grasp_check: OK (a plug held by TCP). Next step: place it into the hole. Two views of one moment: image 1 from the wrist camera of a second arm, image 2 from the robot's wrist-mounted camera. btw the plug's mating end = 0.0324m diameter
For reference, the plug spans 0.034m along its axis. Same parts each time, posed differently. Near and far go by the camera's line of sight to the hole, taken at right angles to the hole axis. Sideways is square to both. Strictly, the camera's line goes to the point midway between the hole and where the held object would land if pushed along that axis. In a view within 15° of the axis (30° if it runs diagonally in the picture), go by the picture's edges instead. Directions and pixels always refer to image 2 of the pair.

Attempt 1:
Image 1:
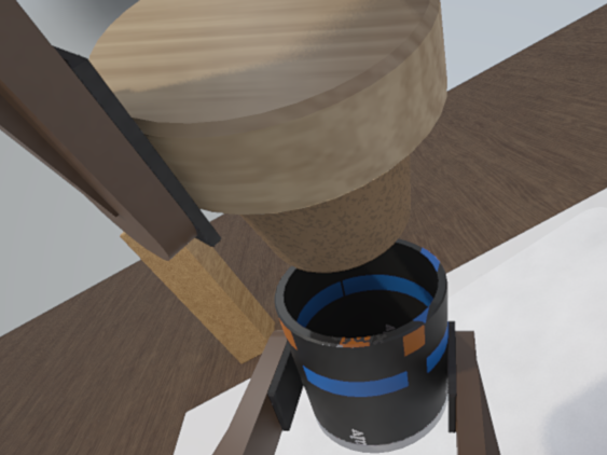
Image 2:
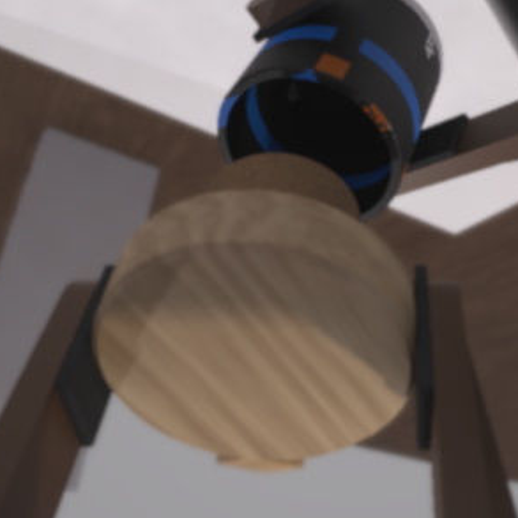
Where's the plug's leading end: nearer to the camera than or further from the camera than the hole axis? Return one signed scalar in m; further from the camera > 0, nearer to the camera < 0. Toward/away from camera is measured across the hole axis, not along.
0.002
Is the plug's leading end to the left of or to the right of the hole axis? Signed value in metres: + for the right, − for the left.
0.001
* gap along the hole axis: 0.016 m

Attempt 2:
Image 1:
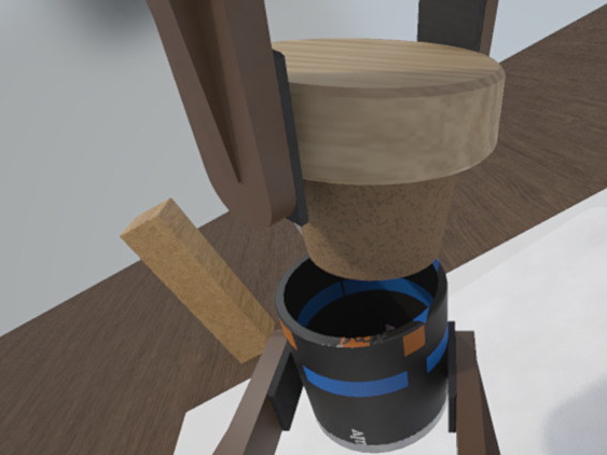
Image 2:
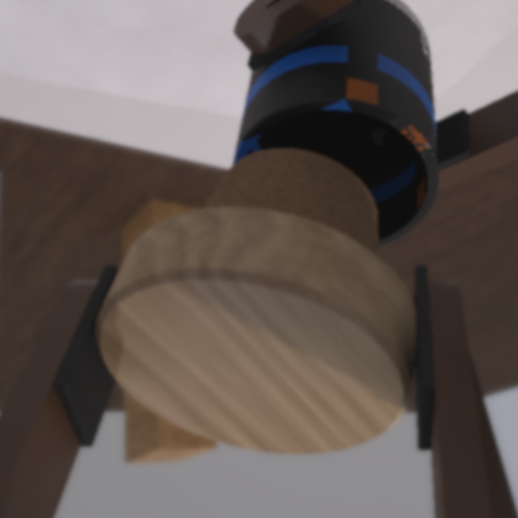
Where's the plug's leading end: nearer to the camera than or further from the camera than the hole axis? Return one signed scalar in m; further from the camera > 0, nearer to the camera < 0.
0.001
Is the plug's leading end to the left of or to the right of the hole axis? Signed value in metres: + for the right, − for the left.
-0.006
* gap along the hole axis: 0.006 m

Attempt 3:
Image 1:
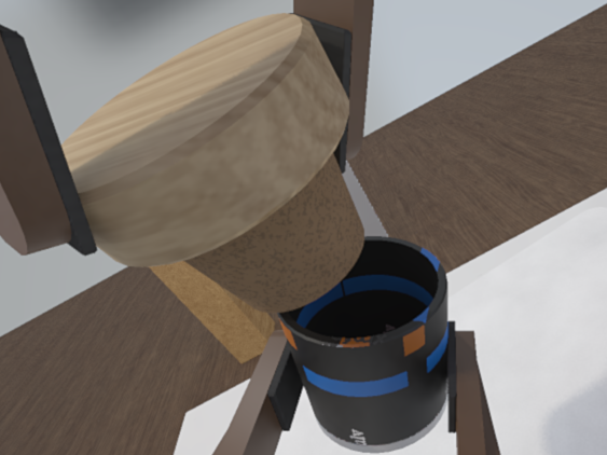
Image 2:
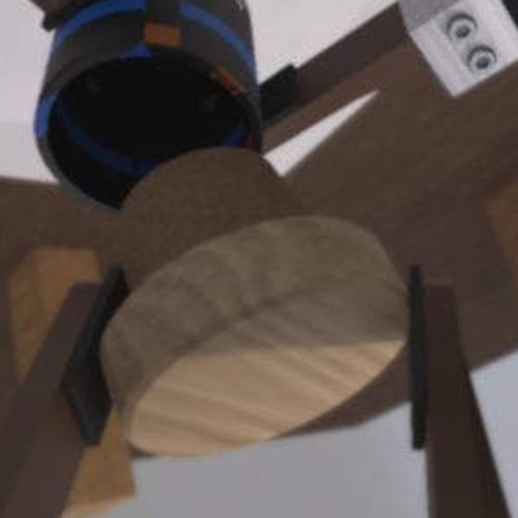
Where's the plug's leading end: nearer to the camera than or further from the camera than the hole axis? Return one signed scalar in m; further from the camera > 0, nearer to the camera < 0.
0.007
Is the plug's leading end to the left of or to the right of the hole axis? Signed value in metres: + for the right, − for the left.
0.008
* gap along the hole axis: 0.007 m

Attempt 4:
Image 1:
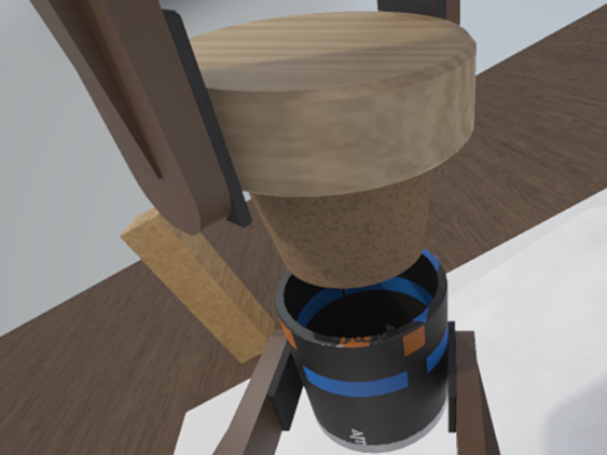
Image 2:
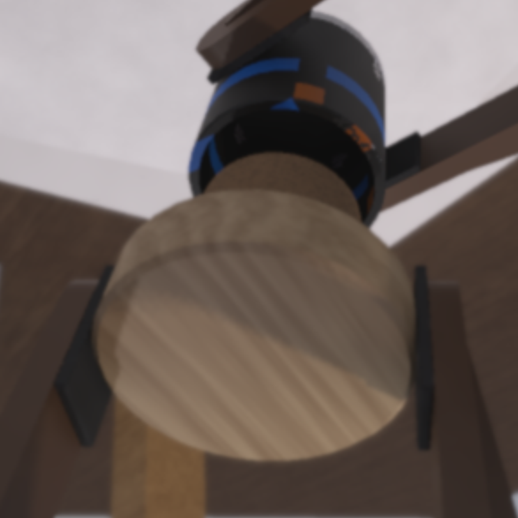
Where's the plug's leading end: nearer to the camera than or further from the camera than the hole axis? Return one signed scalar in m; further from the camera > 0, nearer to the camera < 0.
0.000
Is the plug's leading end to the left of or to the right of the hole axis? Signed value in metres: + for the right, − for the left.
0.000
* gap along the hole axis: 0.010 m

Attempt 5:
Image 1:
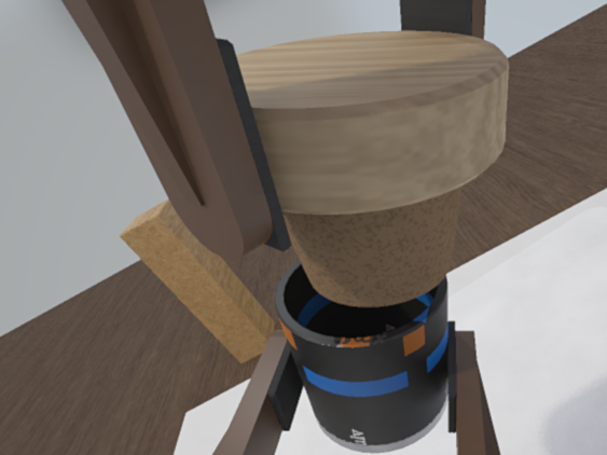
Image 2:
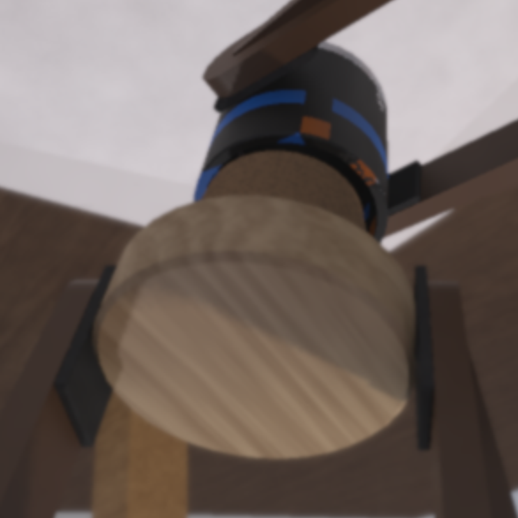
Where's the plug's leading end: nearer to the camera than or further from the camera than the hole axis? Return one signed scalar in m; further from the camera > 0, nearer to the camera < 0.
-0.006
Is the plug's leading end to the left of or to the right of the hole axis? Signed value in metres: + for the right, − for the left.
-0.001
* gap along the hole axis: 0.008 m
